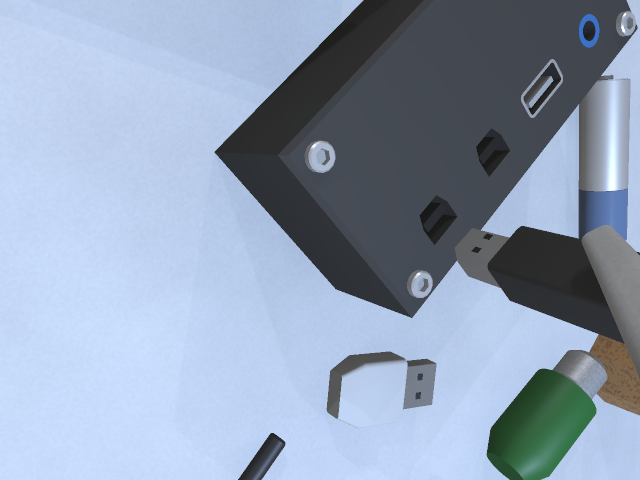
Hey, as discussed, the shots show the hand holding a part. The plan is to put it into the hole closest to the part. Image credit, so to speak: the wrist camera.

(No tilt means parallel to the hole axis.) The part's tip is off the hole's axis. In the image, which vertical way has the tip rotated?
Up

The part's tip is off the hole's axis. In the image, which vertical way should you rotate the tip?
Down

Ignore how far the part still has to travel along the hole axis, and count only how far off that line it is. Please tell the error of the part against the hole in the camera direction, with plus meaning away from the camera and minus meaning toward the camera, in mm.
+2.5 mm

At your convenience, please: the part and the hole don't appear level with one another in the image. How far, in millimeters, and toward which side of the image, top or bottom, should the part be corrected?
Toward the top, 5.2 mm

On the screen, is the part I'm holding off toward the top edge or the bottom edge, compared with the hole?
bottom

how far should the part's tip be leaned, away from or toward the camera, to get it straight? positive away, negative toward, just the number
-3°

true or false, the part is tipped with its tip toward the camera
false

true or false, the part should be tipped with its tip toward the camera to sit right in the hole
true
